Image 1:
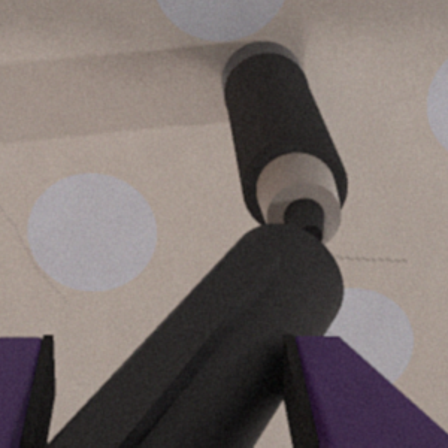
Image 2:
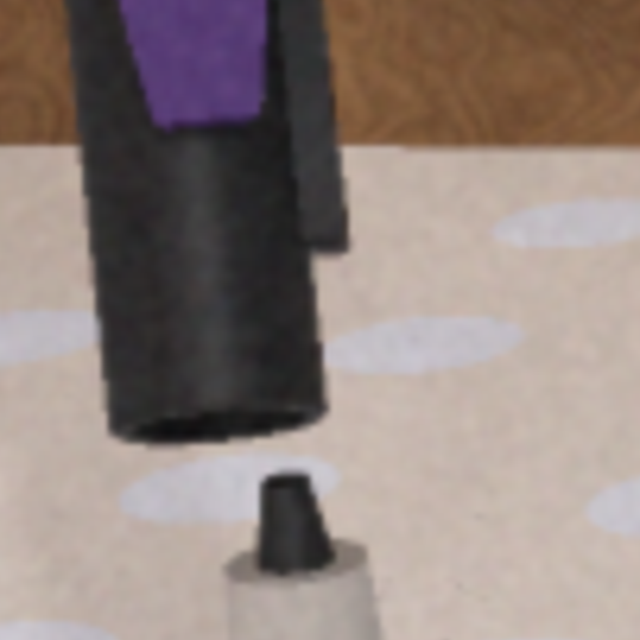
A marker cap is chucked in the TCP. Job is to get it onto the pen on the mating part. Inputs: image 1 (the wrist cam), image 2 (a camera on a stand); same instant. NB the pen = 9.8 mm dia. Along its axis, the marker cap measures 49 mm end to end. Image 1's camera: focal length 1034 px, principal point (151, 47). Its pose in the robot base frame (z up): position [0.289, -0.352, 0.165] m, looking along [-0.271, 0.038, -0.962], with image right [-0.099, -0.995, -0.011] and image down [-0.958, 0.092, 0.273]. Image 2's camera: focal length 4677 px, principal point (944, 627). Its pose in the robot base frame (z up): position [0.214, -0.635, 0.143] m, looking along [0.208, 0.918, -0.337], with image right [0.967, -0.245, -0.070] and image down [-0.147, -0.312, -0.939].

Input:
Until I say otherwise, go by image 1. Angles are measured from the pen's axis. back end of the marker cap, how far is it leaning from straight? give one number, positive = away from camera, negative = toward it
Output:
-8°
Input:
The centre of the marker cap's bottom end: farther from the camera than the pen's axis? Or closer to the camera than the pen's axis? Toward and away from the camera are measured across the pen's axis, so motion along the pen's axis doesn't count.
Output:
Farther
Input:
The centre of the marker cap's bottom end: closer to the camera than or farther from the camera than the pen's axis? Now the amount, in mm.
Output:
2.7 mm farther
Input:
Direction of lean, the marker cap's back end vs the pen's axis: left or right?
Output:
Left
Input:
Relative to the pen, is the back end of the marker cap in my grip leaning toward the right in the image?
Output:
No
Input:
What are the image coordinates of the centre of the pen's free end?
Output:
(310, 237)
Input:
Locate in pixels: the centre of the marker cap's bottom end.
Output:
(286, 278)
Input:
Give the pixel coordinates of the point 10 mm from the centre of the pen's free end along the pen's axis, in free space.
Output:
(323, 280)
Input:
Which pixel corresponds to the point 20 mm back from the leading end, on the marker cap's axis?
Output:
(215, 369)
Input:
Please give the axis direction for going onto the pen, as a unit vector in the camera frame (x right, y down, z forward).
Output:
[0.01, -0.27, 0.96]
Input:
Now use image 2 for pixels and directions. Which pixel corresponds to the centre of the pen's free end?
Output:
(285, 479)
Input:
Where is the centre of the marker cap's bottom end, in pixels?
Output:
(219, 426)
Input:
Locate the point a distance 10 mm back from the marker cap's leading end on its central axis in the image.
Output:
(202, 264)
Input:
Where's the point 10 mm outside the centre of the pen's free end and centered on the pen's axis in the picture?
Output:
(265, 320)
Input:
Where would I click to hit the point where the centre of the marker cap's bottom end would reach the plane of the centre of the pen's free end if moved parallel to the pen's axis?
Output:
(225, 471)
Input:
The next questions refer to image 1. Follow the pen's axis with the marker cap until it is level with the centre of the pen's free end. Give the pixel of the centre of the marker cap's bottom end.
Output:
(283, 266)
